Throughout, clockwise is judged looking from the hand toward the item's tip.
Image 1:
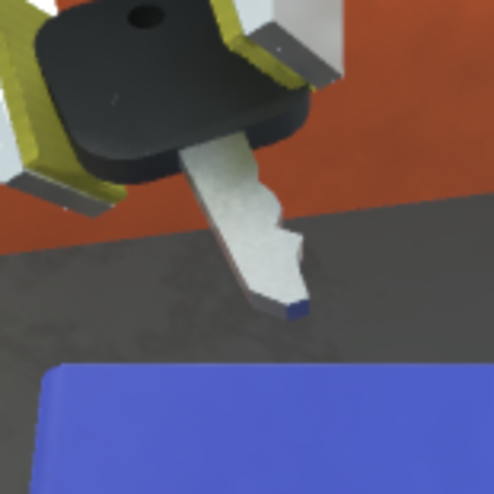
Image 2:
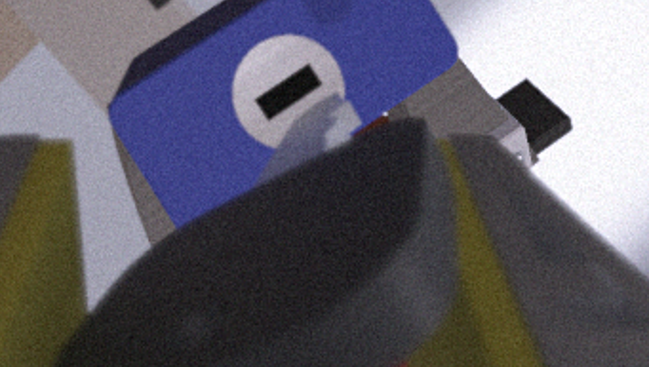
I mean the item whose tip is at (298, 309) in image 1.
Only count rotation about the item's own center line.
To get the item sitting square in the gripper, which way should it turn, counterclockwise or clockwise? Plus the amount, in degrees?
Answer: clockwise, 31°
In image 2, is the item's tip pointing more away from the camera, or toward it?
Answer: away
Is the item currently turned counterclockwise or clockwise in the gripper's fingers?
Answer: counterclockwise
